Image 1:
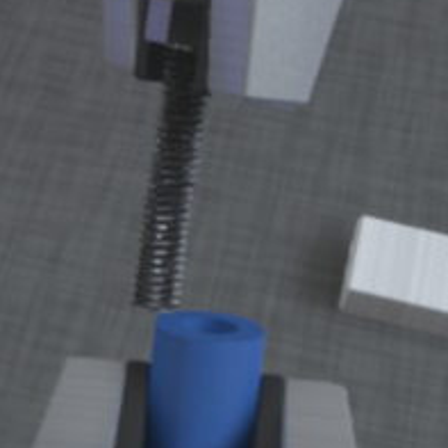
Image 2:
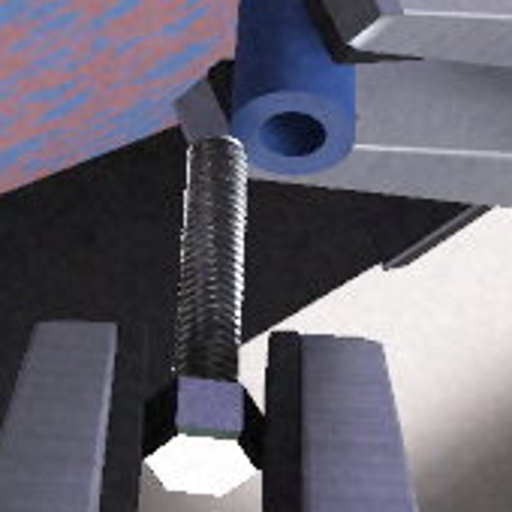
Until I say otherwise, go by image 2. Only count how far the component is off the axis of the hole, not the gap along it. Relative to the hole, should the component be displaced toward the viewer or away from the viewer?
Toward the viewer

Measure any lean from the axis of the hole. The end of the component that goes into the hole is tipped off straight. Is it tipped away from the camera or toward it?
away

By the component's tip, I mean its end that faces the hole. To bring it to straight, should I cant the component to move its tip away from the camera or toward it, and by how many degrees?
Tip toward the camera, 3°

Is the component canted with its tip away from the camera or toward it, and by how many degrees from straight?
Tip away from the camera, 3°

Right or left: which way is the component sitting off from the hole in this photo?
left

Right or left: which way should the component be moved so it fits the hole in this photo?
right
